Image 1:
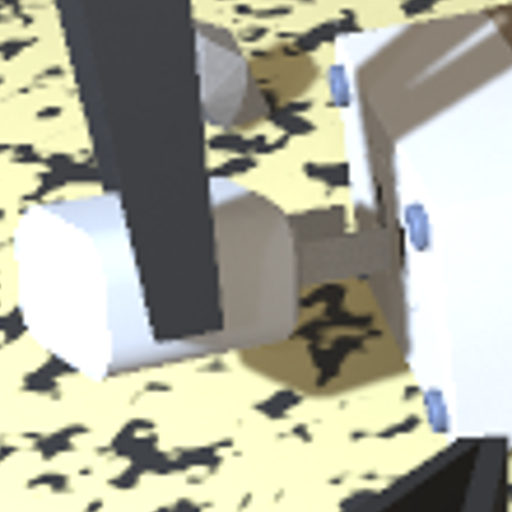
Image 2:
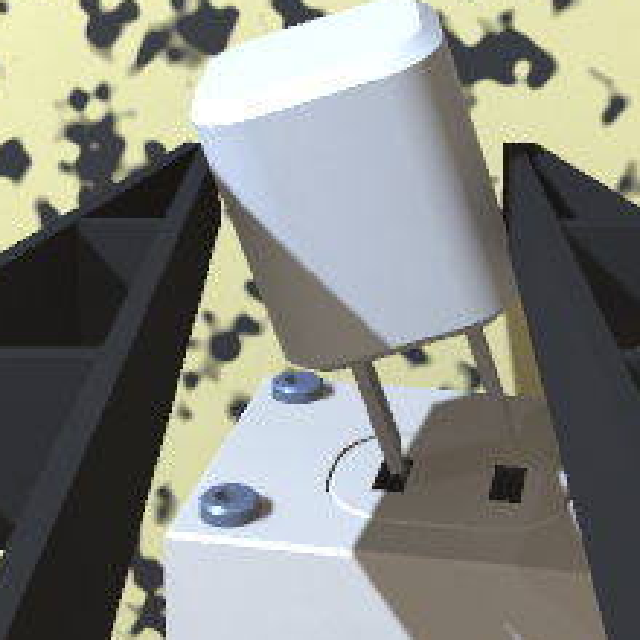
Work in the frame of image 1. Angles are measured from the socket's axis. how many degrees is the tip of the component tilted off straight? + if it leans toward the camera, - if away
-20°

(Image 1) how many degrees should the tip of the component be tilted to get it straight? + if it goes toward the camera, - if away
+20°

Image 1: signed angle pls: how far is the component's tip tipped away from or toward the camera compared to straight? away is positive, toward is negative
+20°

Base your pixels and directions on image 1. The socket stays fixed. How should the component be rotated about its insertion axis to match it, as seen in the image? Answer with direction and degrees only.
clockwise 11 degrees

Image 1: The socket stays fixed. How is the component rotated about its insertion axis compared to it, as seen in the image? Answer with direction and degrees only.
counterclockwise 11 degrees

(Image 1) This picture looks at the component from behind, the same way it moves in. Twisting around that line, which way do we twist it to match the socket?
Clockwise.
